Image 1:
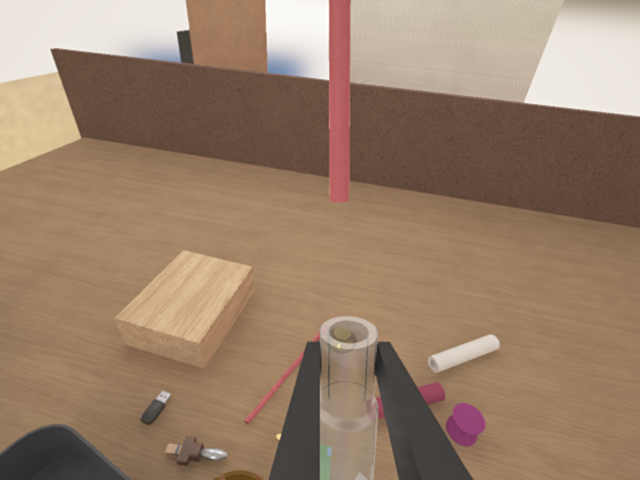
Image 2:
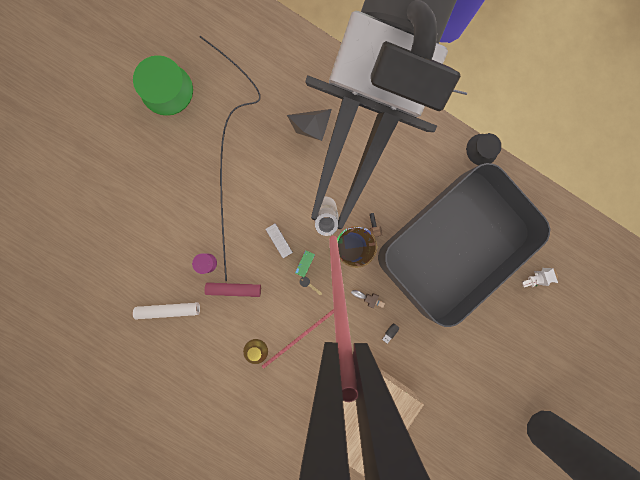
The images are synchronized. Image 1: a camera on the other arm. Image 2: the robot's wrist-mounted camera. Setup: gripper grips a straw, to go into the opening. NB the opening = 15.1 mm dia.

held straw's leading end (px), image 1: (339, 200)
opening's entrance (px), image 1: (348, 331)
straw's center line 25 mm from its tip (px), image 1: (339, 120)
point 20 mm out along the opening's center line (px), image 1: (350, 283)
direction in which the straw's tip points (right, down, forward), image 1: [0.02, 0.96, 0.27]
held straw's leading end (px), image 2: (333, 239)
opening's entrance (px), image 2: (326, 224)
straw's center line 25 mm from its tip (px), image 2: (334, 250)
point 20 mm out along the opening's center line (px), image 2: (326, 229)
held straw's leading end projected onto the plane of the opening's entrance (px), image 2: (331, 225)
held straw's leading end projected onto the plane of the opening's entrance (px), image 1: (337, 333)

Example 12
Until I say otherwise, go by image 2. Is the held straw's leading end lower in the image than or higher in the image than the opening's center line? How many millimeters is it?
0 mm

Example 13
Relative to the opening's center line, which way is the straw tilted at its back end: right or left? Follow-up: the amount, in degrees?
0.0°

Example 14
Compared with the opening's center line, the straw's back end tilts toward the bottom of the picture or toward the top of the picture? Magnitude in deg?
2.5° down
